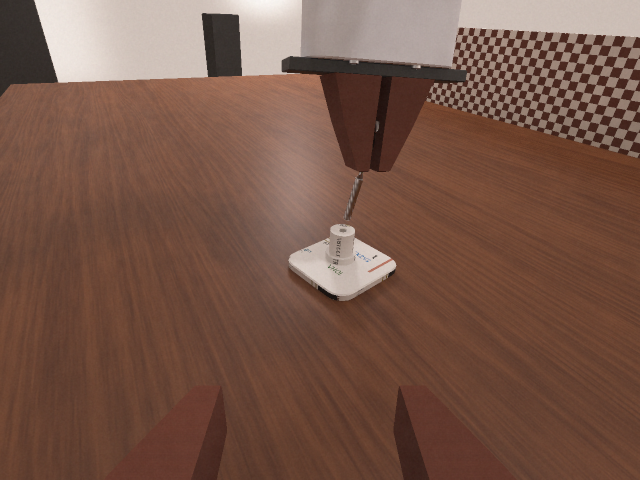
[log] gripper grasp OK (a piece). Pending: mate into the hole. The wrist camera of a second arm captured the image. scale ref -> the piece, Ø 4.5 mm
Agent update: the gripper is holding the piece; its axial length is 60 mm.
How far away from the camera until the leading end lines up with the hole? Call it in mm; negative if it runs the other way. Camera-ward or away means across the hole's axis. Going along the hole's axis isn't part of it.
2.2
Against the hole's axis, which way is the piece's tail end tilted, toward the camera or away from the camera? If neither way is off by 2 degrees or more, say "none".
Away
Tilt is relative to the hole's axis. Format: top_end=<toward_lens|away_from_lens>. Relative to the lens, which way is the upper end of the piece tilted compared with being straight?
top_end=away_from_lens
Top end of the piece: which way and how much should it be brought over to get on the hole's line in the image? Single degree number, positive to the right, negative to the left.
-11.3°
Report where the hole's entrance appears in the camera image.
(342, 229)
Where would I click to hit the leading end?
(346, 219)
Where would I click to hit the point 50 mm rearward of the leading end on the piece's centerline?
(371, 139)
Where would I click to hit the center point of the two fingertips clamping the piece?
(367, 169)
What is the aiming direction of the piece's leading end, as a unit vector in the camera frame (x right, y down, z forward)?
[-0.23, 0.86, 0.46]
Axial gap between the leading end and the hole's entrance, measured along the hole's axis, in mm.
9.1 mm
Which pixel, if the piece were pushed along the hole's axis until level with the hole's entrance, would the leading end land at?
(345, 231)
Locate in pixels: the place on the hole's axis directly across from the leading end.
(343, 217)
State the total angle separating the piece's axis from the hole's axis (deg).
12.0 degrees
